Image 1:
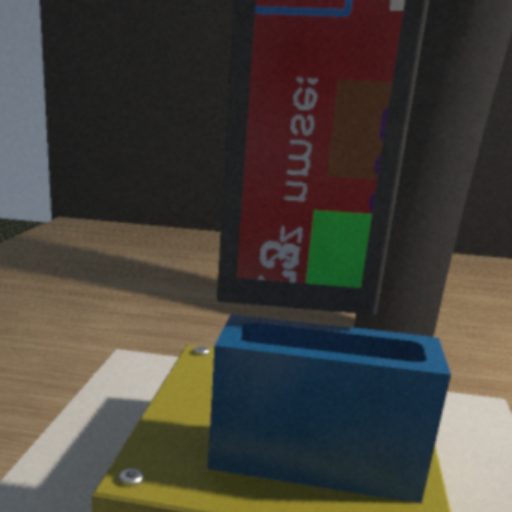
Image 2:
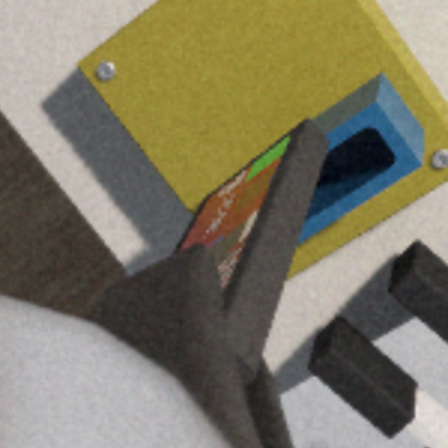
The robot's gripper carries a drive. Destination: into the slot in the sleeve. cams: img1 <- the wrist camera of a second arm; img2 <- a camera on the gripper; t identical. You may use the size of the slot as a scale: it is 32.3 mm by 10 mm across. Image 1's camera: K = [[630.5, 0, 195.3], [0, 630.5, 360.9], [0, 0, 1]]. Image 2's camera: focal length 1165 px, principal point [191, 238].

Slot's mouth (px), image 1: [330, 341]
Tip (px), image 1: [295, 302]
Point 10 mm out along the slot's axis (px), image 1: [337, 287]
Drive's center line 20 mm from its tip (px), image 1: [307, 195]
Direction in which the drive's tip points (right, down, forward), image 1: [-0.04, 0.91, 0.41]
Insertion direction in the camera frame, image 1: [-0.04, 0.91, 0.41]
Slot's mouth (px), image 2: [321, 184]
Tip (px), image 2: [264, 172]
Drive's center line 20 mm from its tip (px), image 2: [249, 205]
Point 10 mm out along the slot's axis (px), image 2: [316, 200]
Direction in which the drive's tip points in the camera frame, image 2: [0.20, -0.36, 0.91]
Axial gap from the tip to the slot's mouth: 3.4 mm
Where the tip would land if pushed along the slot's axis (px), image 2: [267, 167]
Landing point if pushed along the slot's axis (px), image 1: [293, 319]

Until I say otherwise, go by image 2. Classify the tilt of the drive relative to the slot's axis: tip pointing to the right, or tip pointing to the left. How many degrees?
0 degrees

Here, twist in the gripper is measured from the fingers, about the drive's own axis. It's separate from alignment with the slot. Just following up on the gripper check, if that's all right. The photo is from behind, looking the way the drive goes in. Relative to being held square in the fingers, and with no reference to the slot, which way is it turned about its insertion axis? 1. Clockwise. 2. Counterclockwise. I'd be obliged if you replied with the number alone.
2

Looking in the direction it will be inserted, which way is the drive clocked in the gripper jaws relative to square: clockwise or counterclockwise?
Counterclockwise

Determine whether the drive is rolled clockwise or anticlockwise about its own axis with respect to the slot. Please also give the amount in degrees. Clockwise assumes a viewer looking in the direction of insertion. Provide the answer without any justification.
4 degrees anticlockwise

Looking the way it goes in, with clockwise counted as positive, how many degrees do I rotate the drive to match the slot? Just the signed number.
+4

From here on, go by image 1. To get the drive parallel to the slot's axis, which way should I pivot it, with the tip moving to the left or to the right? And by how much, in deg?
0 degrees
